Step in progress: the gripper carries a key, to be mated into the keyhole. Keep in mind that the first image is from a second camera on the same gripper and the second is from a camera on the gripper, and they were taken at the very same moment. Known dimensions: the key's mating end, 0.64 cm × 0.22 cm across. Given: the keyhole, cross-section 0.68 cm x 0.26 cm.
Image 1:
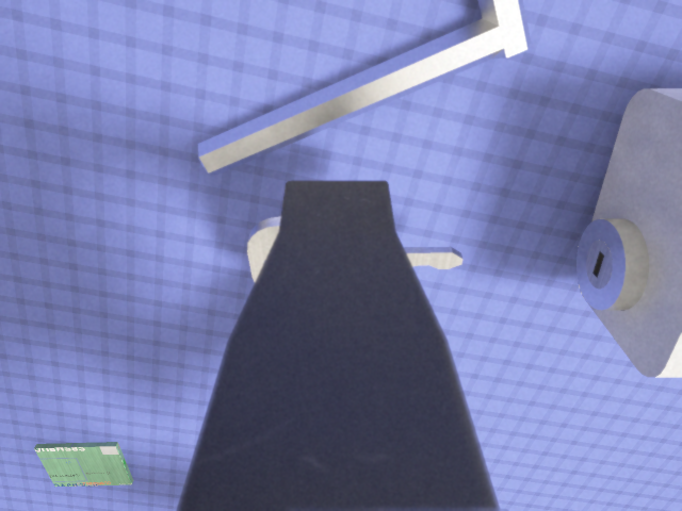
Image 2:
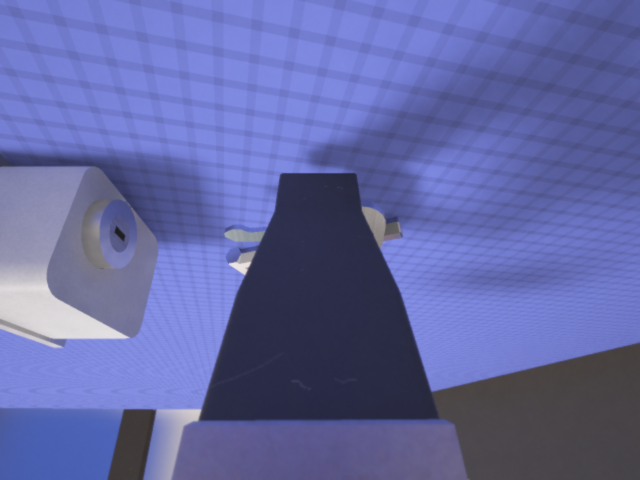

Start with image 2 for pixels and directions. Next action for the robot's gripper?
Twist the key 15 degrees anticlockwise, as seen from its rear end. Move the key 2 mm nearer to the camera. Then slide it straight in.

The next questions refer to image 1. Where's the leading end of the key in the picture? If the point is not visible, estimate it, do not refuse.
[461, 258]

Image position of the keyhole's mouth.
[598, 264]

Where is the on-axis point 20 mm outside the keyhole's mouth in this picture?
[520, 264]

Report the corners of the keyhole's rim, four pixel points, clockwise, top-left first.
[600, 250], [604, 255], [597, 278], [592, 273]

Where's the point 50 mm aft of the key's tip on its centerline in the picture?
[266, 260]

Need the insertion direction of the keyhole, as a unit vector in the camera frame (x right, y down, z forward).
[1.00, 0.00, 0.00]

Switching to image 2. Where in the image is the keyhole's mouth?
[119, 234]

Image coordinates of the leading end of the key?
[225, 232]

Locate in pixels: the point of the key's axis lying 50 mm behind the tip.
[371, 232]

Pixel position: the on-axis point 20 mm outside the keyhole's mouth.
[179, 233]

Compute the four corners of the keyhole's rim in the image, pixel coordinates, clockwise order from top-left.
[116, 225], [125, 235], [123, 242], [113, 232]

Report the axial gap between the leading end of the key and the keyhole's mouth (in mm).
35 mm

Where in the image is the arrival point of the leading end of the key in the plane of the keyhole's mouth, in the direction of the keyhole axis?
[122, 233]

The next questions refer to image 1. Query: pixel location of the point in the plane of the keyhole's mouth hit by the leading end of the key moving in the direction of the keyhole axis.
[598, 258]
